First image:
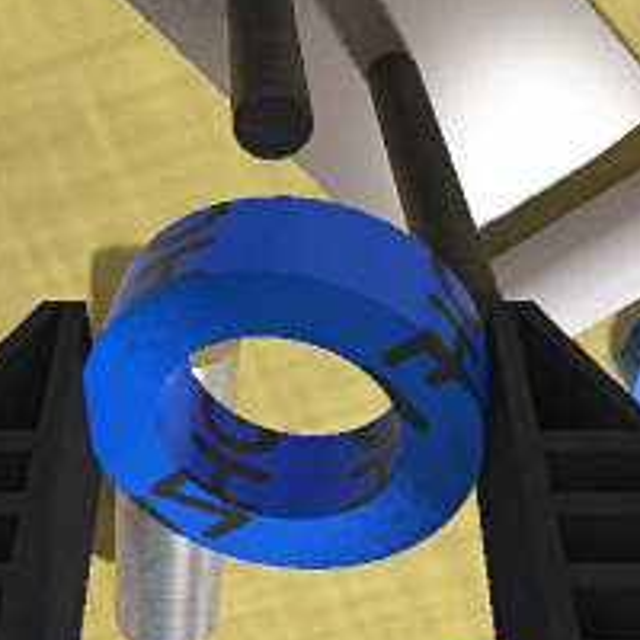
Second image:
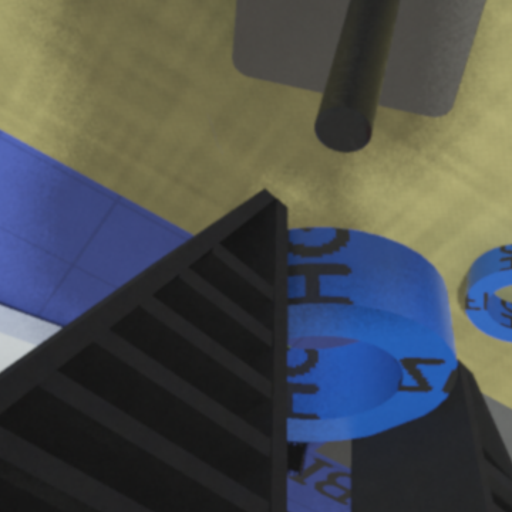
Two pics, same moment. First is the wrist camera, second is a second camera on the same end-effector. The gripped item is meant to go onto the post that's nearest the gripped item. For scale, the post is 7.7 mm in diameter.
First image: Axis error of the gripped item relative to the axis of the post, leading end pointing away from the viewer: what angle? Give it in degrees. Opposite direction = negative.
-3
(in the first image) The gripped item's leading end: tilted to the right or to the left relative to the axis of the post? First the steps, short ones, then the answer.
Leading end at x=297, y=350
10 mm back along its center line: x=275, y=446
If it were straight, that would be at x=307, y=439
The difference has a component of 32.7 px to the left
At about 14.87 px/mm, that's 32.7 / 14.87 = 2.2 mm
Its tail end leans asin(2.2 / 10) = 13° that way, so its leading end points to the right
Final answer: Right
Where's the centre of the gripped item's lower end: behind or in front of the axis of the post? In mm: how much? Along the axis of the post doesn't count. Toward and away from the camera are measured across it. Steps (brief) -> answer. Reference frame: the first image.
The first image: leading end at x=297, y=350, post at x=273, y=127
The second image: leading end at x=315, y=307, post at x=342, y=133
Let g be the gap along the axis, d the offset away from the first image's camera, and s the offset to the right in the first image
s ≈ -0.1 mm
In the first image it looks 16.5 mm out along the axis: 0.45 g + 0.9 d = 16.5
In the second image it looks 18.4 mm out along the axis: 0.63 g - 0.64 d - 0.44 s = 18.4
Solving: g = 31.7 mm, d = 2.5 mm
Final answer: Behind, 2.5 mm
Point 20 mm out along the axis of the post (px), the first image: x=286, y=237
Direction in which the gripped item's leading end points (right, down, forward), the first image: [0.15, -0.59, 0.79]
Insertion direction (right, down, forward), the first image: [-0.06, -0.53, 0.85]
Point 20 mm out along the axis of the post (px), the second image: x=315, y=240
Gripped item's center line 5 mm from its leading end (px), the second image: x=316, y=348
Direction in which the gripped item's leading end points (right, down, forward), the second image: [-0.03, -0.79, 0.61]
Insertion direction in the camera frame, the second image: [0.17, -0.70, 0.69]
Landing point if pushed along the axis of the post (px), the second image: x=357, y=123
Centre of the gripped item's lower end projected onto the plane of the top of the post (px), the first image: x=274, y=153
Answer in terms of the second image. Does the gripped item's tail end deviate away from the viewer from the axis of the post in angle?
Yes
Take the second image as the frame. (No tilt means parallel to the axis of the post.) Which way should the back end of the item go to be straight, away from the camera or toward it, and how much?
Toward the camera, 5 degrees.
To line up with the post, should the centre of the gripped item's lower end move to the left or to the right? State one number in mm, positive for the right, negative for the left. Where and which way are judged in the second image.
-1.7
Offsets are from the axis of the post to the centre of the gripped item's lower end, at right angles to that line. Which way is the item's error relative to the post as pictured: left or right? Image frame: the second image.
Right
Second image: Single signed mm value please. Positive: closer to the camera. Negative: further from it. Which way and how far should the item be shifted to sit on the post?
-2.2
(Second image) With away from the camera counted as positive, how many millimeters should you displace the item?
2.2 mm
